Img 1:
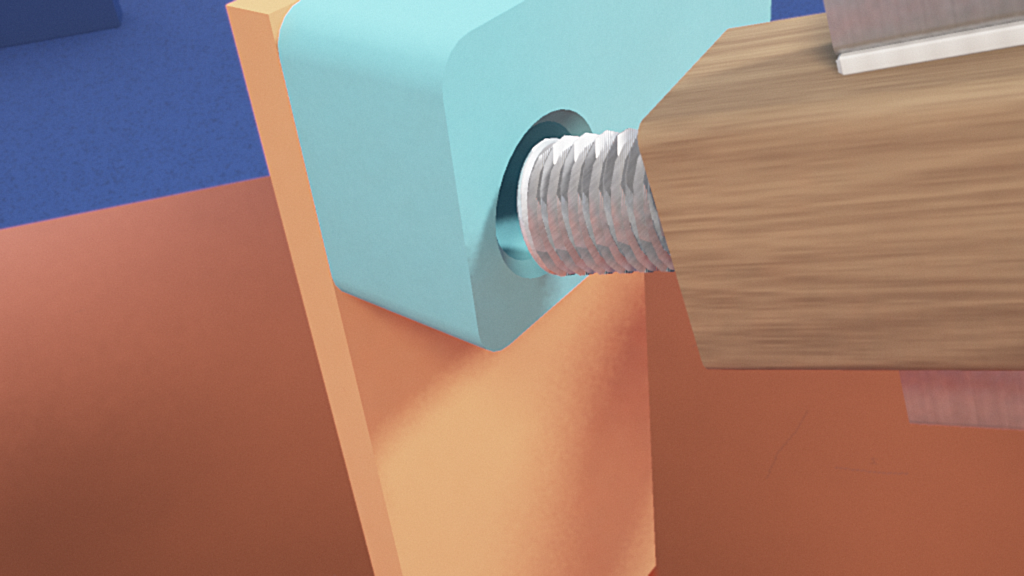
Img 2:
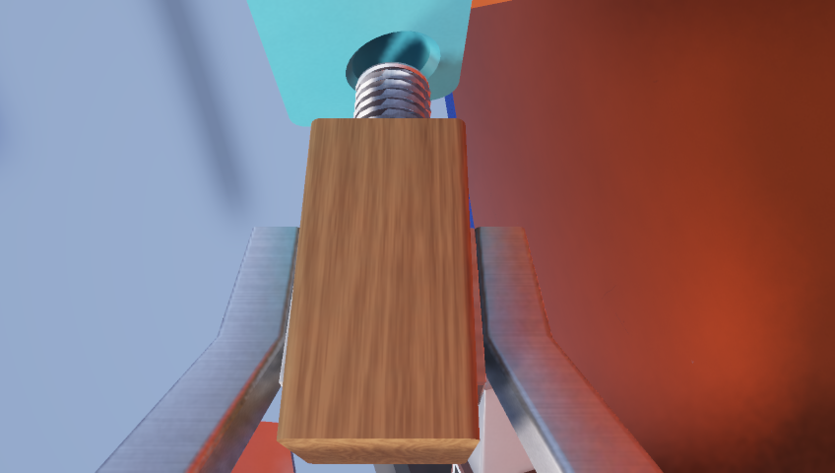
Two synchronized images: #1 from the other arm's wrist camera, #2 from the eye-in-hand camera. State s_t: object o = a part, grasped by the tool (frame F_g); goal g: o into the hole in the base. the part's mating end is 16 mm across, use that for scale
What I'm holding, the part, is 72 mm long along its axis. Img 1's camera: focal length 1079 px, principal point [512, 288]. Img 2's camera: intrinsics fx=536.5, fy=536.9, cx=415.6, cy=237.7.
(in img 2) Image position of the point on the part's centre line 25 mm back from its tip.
[390, 186]
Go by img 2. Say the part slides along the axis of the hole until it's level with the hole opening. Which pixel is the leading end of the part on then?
[389, 77]
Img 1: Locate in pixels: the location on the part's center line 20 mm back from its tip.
[718, 194]
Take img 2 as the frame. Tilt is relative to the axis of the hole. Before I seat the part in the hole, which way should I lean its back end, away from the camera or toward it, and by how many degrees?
Away from the camera, by 12 degrees.
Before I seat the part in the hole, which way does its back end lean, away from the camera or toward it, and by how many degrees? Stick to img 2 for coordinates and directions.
Toward the camera, by 12 degrees.
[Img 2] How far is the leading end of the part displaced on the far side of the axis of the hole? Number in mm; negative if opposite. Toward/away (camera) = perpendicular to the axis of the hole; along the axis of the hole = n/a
3.1
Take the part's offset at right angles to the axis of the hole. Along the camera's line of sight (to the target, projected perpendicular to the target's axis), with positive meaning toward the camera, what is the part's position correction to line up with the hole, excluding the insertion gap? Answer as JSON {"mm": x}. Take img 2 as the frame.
{"mm": 3.1}
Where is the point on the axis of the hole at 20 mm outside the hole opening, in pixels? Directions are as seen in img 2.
[418, 149]
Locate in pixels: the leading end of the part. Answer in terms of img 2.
[393, 88]
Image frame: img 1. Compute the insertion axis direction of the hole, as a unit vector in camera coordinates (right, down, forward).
[-0.79, -0.28, 0.55]
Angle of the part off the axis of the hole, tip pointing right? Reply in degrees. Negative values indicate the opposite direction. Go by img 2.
13
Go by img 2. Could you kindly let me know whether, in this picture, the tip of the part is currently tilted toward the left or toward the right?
The tip is tilted toward the right.
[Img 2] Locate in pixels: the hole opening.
[393, 66]
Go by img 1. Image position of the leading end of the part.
[553, 207]
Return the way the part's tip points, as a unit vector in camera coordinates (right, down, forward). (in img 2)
[0.00, -0.87, 0.49]
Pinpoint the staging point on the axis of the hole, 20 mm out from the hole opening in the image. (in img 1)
[701, 239]
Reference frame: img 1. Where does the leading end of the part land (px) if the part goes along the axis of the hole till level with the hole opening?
[532, 201]
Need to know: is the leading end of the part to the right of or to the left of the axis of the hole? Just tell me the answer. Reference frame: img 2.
Left
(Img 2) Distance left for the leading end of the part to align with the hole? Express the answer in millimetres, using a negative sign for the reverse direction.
-1.4
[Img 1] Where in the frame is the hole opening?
[549, 195]
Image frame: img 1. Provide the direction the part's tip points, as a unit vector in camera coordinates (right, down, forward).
[-0.82, 0.03, 0.57]
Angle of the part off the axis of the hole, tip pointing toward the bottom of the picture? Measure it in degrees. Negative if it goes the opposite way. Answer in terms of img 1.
18
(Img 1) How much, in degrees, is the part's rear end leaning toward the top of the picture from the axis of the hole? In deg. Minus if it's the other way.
18
